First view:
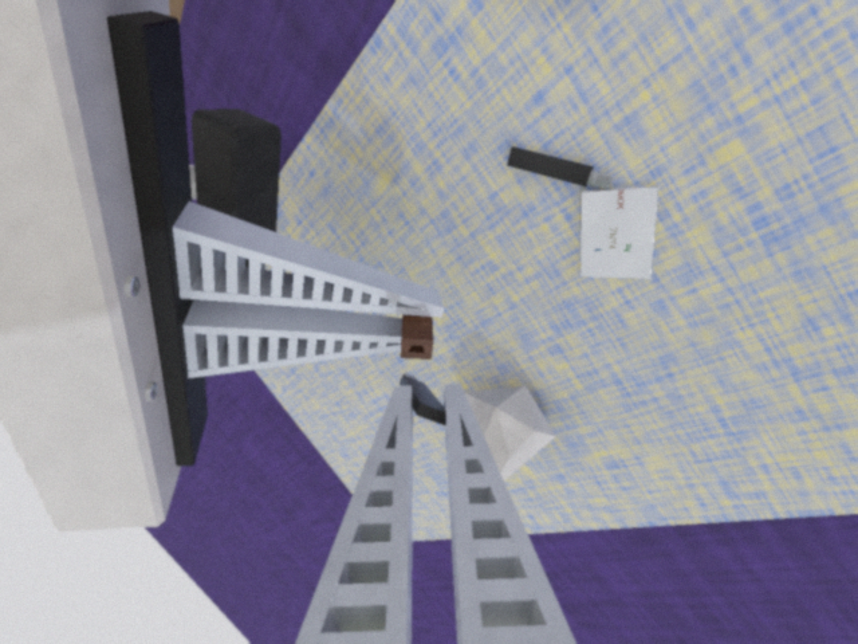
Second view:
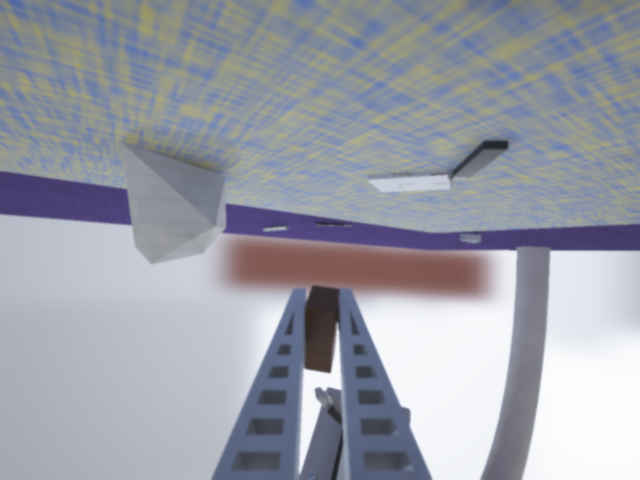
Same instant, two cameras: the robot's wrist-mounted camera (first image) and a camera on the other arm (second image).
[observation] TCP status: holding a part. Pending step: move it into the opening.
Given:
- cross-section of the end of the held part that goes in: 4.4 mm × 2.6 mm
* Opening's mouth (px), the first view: (416, 349)
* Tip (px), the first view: (408, 378)
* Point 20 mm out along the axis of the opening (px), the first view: (416, 397)
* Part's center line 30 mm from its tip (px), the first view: (427, 405)
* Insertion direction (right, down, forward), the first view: [-0.03, -0.62, 0.78]
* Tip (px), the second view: (317, 391)
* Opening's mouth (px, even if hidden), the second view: (320, 358)
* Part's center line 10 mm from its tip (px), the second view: (334, 407)
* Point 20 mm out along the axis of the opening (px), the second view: (318, 399)
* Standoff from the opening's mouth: 13 mm
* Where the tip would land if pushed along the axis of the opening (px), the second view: (318, 364)
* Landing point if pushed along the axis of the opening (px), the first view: (409, 349)

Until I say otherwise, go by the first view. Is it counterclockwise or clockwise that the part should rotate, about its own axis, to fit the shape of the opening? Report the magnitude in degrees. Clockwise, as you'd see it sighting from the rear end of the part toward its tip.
Counterclockwise, 22 degrees

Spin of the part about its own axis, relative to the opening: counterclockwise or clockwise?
Clockwise

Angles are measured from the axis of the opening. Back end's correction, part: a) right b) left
b

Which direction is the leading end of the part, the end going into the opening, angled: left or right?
left

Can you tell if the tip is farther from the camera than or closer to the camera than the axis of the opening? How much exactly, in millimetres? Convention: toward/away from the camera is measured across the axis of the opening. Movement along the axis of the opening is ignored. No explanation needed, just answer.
0 mm

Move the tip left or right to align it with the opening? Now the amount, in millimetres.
Right, 2 mm

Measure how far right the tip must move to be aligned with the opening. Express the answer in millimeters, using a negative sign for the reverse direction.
2

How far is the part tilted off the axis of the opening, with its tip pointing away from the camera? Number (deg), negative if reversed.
34

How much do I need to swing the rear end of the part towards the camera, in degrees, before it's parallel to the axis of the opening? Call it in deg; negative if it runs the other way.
-34
